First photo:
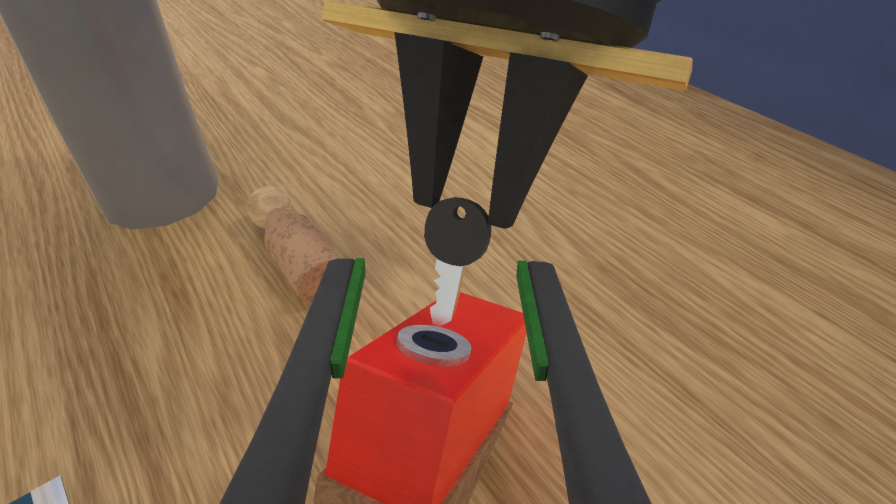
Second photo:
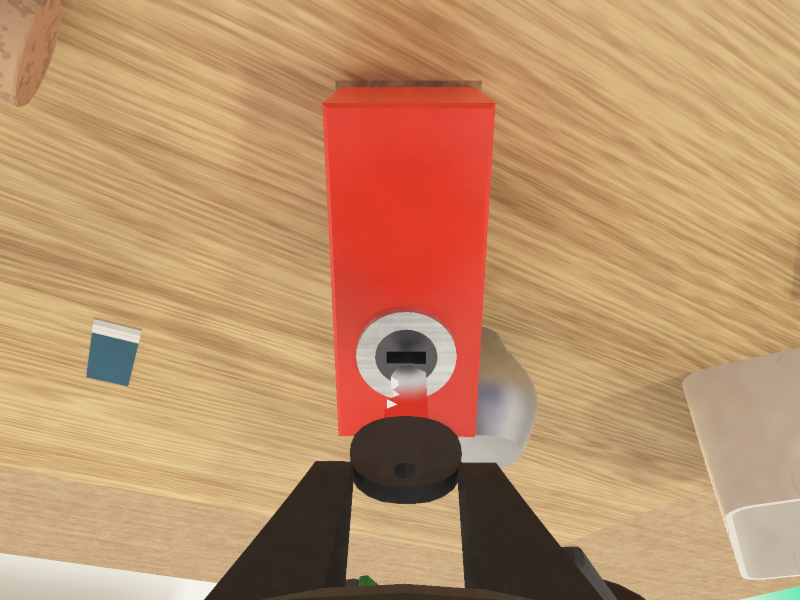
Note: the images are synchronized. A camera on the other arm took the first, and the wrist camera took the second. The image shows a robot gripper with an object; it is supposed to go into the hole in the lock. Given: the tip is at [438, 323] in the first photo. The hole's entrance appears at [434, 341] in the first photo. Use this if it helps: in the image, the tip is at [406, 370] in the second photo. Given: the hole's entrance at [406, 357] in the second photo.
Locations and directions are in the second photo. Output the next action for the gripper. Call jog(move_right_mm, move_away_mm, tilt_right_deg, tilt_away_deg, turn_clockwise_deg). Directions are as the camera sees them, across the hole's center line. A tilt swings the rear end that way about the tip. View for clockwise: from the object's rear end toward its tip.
jog(0.0, 0.0, 0, 0, 0)
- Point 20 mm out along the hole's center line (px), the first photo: [446, 282]
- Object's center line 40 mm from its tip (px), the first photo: [463, 200]
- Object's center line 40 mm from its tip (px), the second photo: [405, 493]
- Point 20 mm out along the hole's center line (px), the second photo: [406, 405]
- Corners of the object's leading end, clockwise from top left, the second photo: [400, 365], [412, 365], [411, 375], [400, 375]
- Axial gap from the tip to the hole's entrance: 6.1 mm
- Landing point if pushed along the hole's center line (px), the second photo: [406, 357]
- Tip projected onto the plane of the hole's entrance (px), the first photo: [434, 341]
